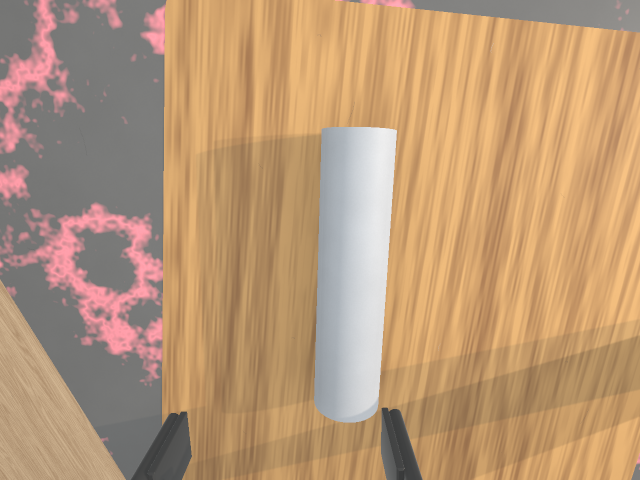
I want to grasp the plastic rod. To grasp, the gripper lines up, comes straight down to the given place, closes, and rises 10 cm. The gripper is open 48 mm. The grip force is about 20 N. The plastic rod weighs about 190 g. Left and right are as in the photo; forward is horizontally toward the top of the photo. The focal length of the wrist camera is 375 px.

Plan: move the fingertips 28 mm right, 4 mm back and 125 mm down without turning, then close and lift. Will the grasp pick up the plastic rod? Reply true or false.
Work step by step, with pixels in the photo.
Open fingertips: (312, 284) and (395, 283)
Their height above the table: 25 mm
Way in: clear.
The fingers overlap it by 16 mm from their tips.
Width at the pads: 39 mm
Once gripped, the pads press on it about 15° from head-on.
Weight: about 190 g
Center of mass: (351, 276), 4 mm horizontally from the middle of where it's gripped
The pads can hold that.
Answer: true
